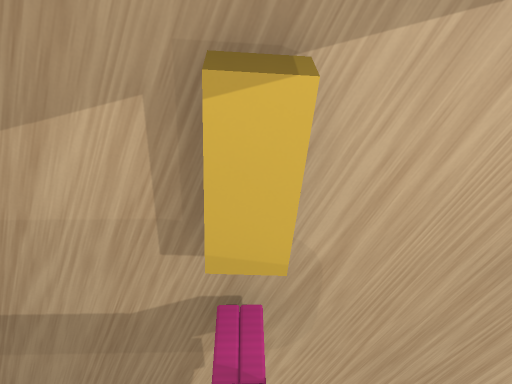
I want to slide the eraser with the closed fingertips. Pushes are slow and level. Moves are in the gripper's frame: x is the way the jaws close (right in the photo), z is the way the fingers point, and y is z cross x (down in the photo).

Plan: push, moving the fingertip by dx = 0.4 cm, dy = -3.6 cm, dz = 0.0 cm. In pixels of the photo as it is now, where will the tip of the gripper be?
[253, 238]

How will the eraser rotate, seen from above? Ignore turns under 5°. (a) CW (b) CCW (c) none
c

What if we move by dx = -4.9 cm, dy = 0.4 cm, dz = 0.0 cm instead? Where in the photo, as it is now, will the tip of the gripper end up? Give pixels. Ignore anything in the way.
[94, 328]

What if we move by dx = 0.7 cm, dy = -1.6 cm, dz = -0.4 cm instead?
[262, 297]

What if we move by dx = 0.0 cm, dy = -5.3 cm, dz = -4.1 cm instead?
[231, 335]
